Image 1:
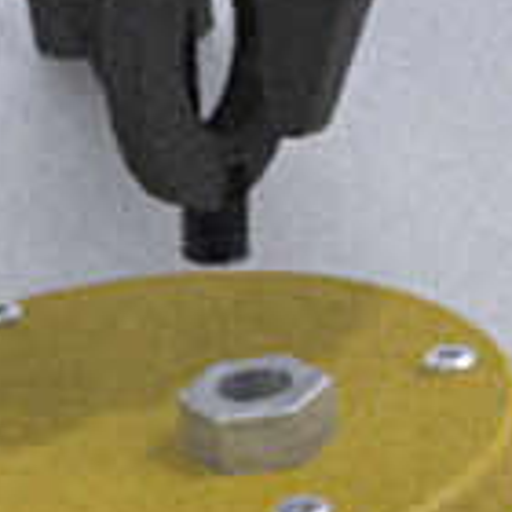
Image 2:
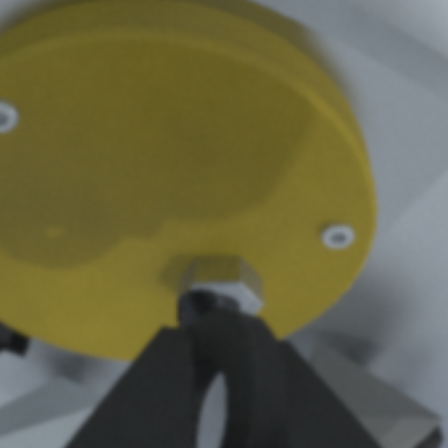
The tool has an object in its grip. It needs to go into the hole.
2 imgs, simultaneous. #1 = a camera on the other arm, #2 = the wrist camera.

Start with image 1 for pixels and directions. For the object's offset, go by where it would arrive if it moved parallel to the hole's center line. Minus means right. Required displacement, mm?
-2.0 mm
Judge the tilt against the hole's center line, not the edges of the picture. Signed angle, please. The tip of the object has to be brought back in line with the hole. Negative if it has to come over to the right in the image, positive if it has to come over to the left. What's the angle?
-6°
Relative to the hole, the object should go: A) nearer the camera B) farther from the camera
A
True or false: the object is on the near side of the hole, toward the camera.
False
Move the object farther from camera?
No
